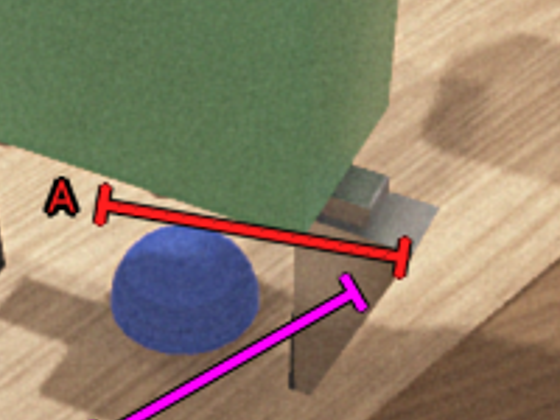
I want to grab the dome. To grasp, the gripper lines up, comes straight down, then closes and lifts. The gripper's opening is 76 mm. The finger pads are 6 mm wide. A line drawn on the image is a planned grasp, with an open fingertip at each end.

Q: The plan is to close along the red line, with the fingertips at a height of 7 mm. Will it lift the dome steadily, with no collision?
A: No
